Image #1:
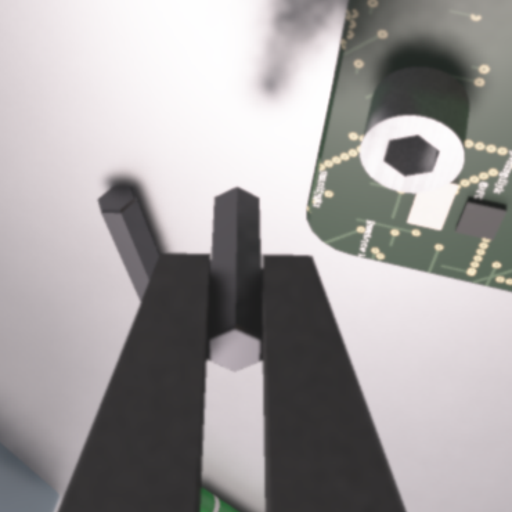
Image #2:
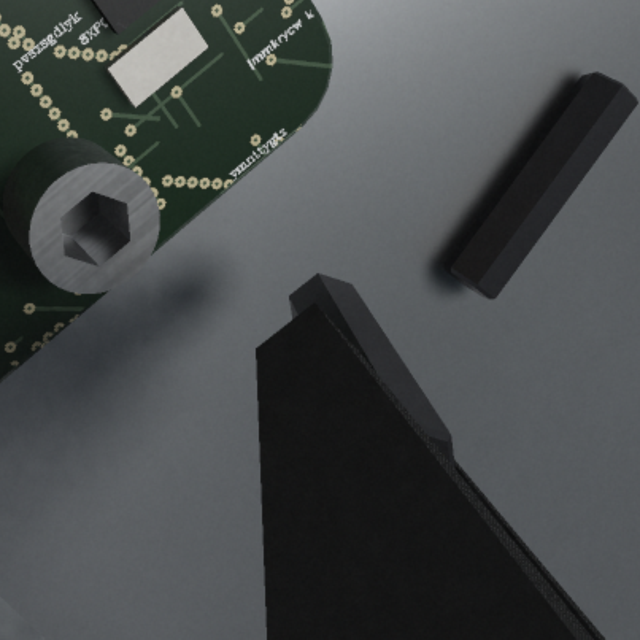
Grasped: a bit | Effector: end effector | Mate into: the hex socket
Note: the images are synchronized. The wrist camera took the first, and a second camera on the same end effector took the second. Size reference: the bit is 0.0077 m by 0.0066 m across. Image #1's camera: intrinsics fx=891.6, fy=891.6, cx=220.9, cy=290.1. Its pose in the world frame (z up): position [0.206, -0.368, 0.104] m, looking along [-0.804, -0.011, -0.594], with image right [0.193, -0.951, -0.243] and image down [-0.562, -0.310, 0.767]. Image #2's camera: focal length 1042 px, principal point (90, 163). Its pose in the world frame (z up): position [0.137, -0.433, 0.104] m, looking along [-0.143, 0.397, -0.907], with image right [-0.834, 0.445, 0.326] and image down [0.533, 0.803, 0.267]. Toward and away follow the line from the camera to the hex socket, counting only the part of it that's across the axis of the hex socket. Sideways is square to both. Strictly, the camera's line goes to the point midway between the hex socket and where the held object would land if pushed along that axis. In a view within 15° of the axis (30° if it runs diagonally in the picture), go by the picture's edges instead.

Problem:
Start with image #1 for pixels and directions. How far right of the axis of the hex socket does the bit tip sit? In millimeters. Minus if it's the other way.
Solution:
-21.6
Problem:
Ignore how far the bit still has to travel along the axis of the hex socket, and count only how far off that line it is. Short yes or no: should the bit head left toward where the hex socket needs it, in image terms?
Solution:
No
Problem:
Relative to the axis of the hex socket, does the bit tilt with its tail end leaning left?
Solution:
No
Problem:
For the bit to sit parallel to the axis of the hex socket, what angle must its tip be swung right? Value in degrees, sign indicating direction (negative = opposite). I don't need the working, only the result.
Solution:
11
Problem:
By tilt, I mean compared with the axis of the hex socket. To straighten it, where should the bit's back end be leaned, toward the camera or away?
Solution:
It should be leaned away from the camera.
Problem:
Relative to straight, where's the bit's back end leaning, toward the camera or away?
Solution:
It's leaning toward the camera.
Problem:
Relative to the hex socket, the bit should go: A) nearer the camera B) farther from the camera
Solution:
A
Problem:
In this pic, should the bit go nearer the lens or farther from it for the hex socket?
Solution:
Nearer
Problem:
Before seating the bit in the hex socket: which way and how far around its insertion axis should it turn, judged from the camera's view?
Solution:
clockwise 5°
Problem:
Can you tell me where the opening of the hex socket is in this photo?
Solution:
(411, 156)
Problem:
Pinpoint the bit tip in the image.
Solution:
(236, 206)
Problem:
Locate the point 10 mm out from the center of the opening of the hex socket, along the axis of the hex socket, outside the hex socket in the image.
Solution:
(402, 209)
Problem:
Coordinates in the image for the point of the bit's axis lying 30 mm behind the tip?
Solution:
(235, 345)
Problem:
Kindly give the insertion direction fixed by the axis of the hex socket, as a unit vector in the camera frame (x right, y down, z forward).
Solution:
[0.24, -0.77, 0.59]
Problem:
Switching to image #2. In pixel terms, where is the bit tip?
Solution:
(321, 304)
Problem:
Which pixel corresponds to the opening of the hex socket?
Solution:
(96, 229)
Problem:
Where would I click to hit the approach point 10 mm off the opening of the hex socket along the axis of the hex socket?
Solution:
(133, 266)
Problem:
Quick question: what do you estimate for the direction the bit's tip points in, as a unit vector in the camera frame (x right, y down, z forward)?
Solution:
[-0.01, -0.27, 0.96]
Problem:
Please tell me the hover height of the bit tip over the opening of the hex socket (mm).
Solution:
3.6 mm
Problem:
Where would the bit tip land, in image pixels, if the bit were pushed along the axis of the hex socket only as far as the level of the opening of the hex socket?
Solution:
(304, 291)
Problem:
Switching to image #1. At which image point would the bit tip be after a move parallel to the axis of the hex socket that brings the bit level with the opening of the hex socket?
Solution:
(242, 189)
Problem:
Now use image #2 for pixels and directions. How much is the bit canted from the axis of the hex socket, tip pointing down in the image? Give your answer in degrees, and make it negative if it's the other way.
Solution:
-12
